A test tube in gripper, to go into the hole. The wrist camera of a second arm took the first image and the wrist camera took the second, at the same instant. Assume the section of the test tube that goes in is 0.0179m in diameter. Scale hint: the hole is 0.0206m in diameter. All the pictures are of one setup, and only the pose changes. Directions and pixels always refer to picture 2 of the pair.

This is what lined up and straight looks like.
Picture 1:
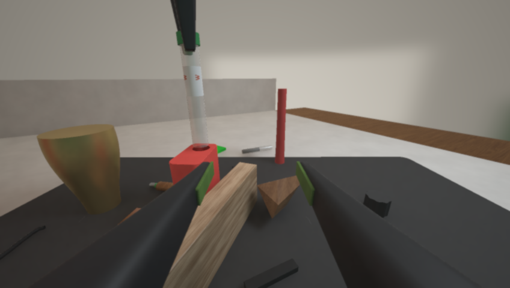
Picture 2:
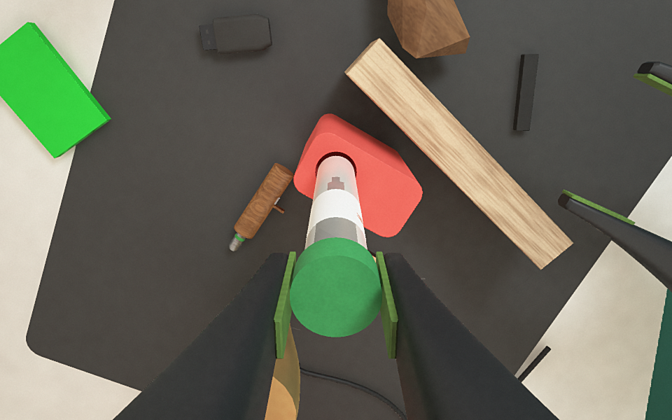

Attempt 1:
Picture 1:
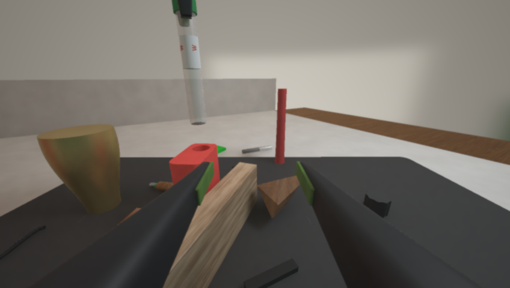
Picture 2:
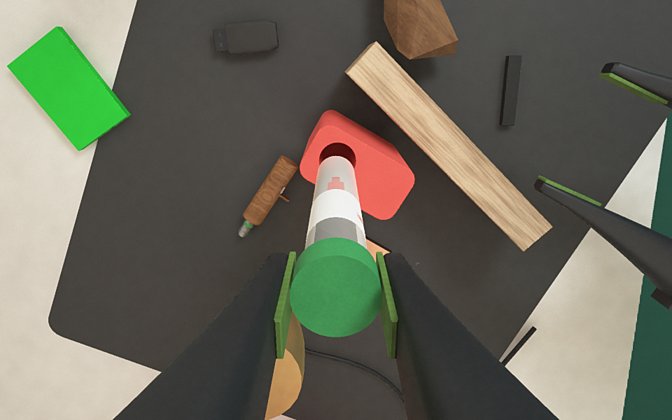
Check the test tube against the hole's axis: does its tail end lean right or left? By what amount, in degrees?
0°
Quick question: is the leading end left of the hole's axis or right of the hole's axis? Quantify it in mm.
left, 0.9 mm
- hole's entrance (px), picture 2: (337, 160)
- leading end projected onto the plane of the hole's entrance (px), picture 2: (335, 160)

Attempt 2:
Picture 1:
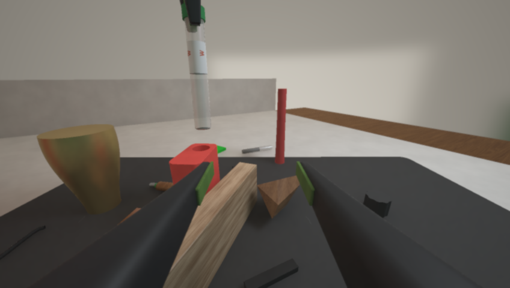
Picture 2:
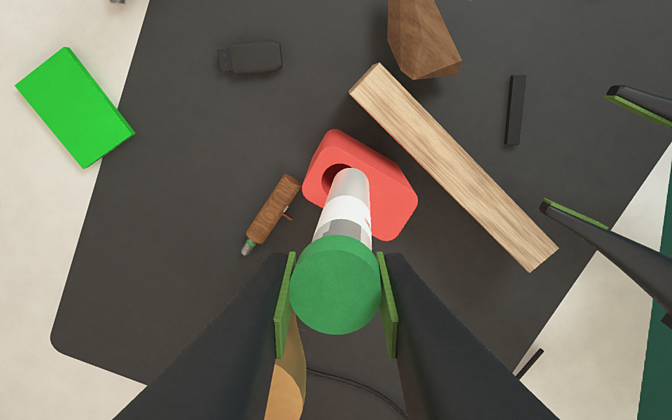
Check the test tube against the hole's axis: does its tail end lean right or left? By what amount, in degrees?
left, 3°
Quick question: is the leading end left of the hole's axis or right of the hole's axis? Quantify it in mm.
right, 5.4 mm
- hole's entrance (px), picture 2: (340, 181)
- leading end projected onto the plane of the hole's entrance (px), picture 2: (349, 174)
